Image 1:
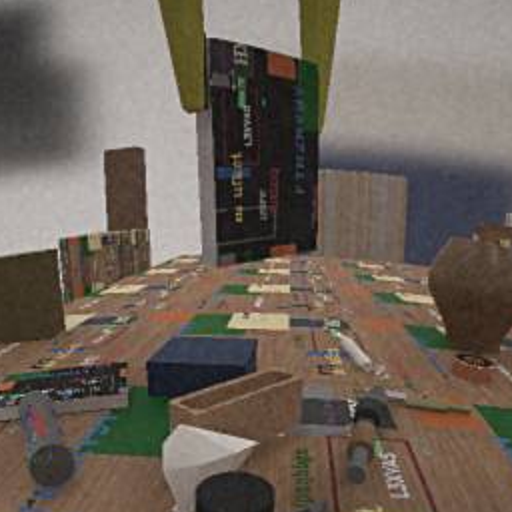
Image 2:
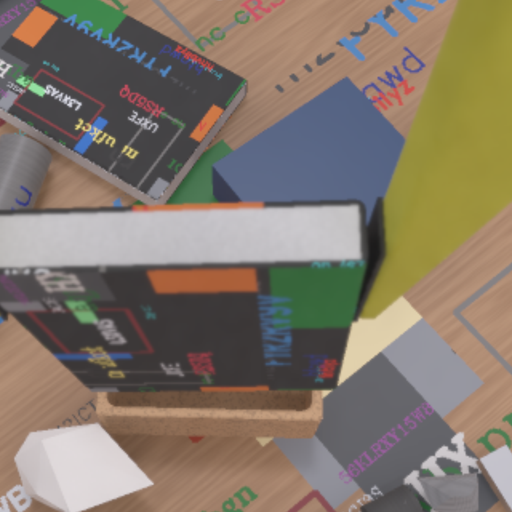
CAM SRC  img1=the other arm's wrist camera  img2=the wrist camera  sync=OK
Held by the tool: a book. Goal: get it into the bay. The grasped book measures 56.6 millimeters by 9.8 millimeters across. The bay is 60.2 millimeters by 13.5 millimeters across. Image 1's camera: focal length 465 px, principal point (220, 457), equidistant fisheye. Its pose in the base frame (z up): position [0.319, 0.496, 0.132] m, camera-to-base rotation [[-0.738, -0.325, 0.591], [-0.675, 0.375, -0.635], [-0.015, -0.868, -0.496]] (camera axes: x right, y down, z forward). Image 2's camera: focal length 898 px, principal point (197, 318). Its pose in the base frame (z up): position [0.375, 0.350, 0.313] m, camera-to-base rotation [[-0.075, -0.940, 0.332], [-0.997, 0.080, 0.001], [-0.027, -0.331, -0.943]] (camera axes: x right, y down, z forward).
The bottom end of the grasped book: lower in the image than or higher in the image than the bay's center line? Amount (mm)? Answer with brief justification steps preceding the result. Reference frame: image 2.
Leading end at (211, 369), bay at (209, 385)
Gap along the axis ≈ 58.6 mm
Pushed straight in, it lands at (213, 426)
Its miss has a component of 40.5 px down in the image
Scale that way ≈ 3.36 px/mm
Offset = 40.5 / 3.36 = 12.1 mm
Answer: lower, 12.1 mm

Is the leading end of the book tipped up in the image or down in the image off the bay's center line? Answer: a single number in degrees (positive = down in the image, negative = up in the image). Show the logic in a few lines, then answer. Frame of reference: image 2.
Leading end at (211, 369)
50 mm back along its center line: (187, 304)
If it were straight, that would be at (207, 290)
The difference has a component of 13.6 px down in the image
At about 5.38 px/mm, that's 13.6 / 5.38 = 2.5 mm
Its rear end leans asin(2.5 / 50) = 3° that way, so its leading end points up in the image
Answer: -3

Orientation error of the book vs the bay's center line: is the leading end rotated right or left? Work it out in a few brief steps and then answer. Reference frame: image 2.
Leading end at (211, 369)
50 mm back along its center line: (187, 304)
If it were straight, that would be at (207, 290)
The difference has a component of 20.7 px left
At about 5.74 px/mm, that's 20.7 / 5.74 = 3.6 mm
Its rear end leans asin(3.6 / 50) = 4° that way, so its leading end points right
Answer: right

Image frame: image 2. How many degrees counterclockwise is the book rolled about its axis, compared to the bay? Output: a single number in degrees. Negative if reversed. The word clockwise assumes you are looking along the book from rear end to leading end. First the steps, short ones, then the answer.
Across its leading end, its midline runs from (88, 371) to (337, 368)
Matched to the bay, that would run from (88, 369) to (337, 370)
So it's rolled about 1° counterclockwise
Answer: 1

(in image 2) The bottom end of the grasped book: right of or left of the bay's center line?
right
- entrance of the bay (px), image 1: (240, 387)
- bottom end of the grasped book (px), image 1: (264, 256)
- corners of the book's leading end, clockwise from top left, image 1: (200, 264), (300, 247), (318, 250), (219, 267)
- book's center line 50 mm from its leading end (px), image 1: (263, 130)
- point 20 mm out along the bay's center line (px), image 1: (240, 343)
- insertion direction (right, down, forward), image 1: [0.02, 0.87, 0.50]
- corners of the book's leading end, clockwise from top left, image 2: (89, 350), (336, 347), (338, 390), (87, 392)
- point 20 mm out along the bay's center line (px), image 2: (208, 366)
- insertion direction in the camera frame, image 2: [0.03, 0.33, 0.94]
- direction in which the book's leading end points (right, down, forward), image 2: [0.10, 0.28, 0.95]
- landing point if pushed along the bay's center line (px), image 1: (262, 393)

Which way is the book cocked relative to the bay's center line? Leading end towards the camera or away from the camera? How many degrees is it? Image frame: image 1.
away, 5°

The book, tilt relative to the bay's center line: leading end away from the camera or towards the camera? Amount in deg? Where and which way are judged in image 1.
away, 5°
